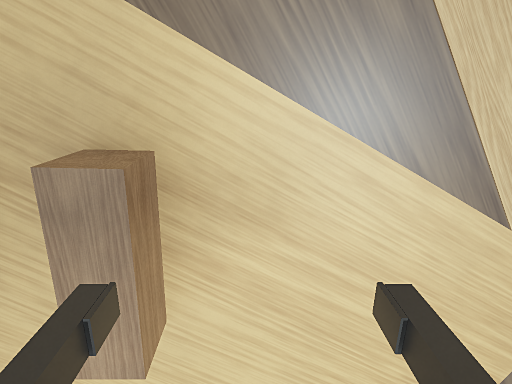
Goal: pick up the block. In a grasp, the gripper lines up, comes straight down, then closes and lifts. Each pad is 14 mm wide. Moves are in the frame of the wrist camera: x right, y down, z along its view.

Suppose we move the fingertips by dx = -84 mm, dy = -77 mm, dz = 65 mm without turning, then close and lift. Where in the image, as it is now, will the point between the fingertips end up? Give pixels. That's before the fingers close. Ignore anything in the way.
[106, 127]

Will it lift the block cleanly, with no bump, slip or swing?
No
